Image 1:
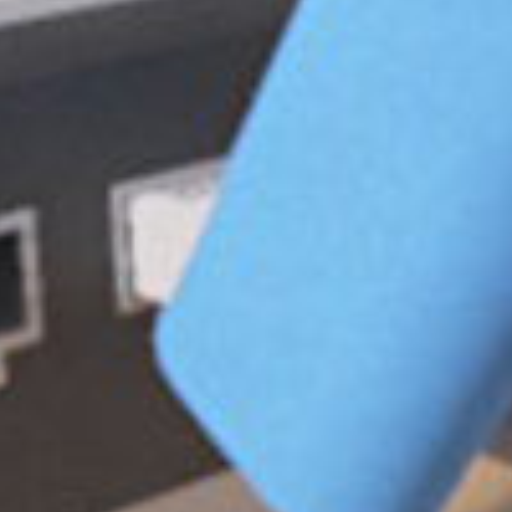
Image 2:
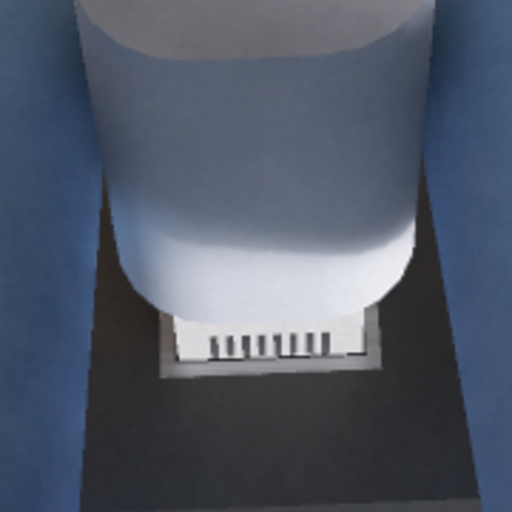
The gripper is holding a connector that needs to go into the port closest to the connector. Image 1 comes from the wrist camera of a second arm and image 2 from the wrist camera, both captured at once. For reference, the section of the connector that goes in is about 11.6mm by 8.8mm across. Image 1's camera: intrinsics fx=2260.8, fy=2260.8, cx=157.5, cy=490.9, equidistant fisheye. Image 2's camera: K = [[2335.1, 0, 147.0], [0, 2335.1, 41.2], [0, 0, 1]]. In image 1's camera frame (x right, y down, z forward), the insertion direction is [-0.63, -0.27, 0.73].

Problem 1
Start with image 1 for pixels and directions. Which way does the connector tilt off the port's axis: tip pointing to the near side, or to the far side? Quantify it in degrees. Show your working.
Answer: Tip at (195, 226)
10 mm back along its center line: (292, 254)
If it were straight, that would be at (293, 253)
The difference has a component of 0.1 px to the near side
At about 10.74 px/mm, that's 0.1 / 10.74 = 0.0 mm
Its rear end leans asin(0.0 / 10) = 0° that way
=> 0 degrees
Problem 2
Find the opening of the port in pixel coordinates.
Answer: (194, 229)
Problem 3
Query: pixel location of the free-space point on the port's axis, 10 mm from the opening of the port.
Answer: (291, 256)
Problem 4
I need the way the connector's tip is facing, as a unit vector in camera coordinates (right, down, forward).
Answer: [-0.63, -0.27, 0.73]
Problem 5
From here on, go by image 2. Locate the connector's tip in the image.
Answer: (268, 309)
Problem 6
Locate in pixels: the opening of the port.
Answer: (268, 307)
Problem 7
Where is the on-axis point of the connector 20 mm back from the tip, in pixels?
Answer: (262, 172)
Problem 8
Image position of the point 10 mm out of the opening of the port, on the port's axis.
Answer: (265, 243)
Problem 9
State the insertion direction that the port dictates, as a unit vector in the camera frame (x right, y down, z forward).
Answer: [0.06, 0.49, 0.87]
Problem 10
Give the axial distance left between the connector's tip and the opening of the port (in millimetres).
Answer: 0.2
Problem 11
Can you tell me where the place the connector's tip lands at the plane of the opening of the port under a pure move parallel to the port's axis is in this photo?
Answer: (268, 310)
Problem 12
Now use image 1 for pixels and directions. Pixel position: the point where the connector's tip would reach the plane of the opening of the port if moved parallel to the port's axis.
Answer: (194, 226)
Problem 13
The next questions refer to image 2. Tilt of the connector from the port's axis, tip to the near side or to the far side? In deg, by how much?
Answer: 0 degrees
